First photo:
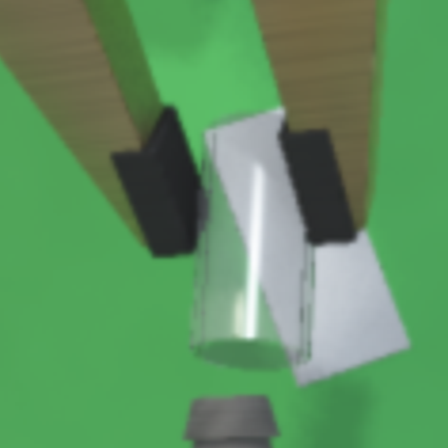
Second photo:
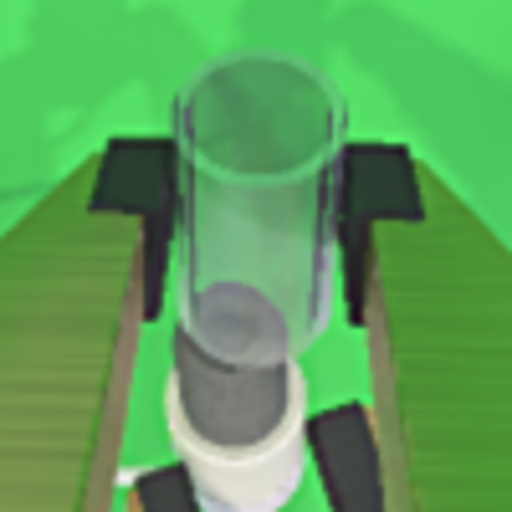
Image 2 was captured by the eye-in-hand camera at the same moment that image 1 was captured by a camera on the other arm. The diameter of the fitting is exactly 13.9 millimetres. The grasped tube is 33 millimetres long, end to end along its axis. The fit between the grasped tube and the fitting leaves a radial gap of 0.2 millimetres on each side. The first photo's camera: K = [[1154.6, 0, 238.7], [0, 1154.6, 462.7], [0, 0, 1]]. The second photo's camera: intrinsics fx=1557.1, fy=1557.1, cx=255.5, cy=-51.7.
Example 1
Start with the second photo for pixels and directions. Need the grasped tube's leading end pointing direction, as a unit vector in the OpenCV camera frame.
[-0.02, 0.71, 0.71]
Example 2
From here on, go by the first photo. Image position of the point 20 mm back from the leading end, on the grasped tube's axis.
(257, 220)
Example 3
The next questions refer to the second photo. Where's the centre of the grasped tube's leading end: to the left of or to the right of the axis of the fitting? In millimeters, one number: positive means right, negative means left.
2.9
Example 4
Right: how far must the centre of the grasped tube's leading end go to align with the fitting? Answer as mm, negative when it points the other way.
-2.9
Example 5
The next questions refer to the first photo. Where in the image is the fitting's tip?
(230, 397)
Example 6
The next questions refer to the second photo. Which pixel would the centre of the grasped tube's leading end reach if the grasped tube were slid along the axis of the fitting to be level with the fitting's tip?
(255, 318)
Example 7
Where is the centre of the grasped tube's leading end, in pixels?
(254, 299)
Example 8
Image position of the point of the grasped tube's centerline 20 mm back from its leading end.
(257, 193)
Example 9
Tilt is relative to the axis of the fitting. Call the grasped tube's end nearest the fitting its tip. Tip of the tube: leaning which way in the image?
Left
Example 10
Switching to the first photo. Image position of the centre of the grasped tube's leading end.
(250, 355)
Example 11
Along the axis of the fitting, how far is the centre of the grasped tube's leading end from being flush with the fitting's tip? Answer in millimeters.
5.8 mm
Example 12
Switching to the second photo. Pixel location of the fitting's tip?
(229, 326)
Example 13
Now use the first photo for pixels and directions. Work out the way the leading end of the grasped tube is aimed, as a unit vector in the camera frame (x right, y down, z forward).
[-0.06, 0.98, -0.16]
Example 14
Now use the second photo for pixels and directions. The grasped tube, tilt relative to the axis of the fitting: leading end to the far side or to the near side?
Near side
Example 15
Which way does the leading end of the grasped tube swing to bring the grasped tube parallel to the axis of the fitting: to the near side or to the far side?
Far side
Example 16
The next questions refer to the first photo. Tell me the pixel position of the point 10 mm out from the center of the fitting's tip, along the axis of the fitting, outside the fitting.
(227, 327)
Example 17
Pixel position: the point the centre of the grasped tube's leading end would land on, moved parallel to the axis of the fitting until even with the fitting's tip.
(251, 397)
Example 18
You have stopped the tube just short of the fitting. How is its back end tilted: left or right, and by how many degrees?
Right, 5.2°
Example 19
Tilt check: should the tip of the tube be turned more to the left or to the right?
right
